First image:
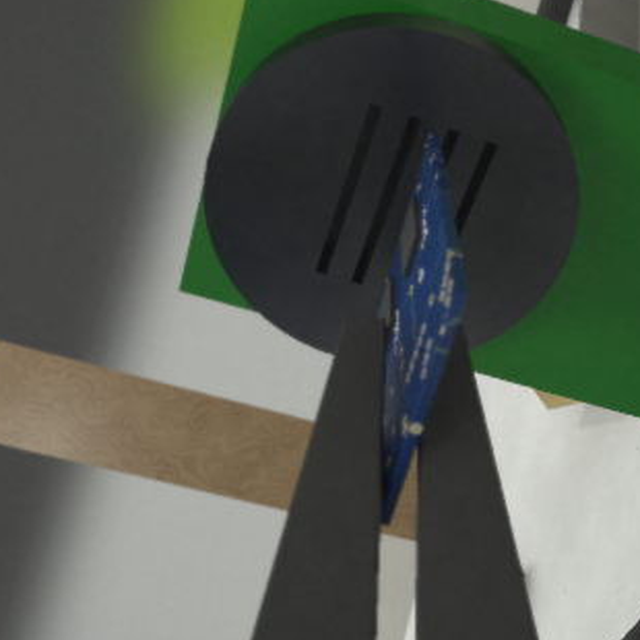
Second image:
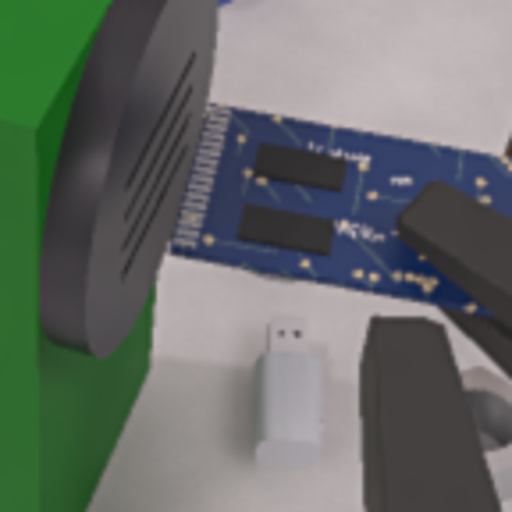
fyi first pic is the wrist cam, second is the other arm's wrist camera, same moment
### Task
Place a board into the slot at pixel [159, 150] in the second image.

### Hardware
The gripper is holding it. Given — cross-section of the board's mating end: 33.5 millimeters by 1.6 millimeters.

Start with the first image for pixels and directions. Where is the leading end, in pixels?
(406, 226)
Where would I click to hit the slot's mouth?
(384, 205)
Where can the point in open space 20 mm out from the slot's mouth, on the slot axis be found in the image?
(380, 264)
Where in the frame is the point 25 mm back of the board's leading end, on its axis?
(411, 290)
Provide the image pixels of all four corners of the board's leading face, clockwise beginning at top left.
(429, 131), (438, 134), (386, 311), (377, 309)
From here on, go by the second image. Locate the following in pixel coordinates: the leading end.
(189, 176)
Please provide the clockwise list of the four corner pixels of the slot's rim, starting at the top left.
(192, 80), (191, 90), (124, 224), (125, 215)
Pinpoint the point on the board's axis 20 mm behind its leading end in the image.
(309, 198)
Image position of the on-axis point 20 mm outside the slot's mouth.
(277, 182)
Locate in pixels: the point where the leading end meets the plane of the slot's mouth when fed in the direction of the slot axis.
(158, 167)
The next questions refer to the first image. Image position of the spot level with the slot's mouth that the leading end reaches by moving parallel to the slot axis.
(407, 211)
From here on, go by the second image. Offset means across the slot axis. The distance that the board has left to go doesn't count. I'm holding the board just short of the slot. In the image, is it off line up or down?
down
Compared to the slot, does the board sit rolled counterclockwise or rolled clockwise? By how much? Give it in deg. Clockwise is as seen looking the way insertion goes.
3° counterclockwise
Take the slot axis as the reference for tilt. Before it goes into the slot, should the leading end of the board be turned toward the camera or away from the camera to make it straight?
away
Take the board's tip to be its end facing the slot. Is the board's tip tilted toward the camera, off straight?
Yes.
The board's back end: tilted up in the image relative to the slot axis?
yes
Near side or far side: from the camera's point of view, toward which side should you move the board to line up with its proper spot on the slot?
Near side
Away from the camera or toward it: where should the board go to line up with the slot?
Toward it
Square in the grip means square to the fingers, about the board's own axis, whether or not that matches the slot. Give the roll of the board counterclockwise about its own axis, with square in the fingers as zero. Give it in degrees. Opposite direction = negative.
-14
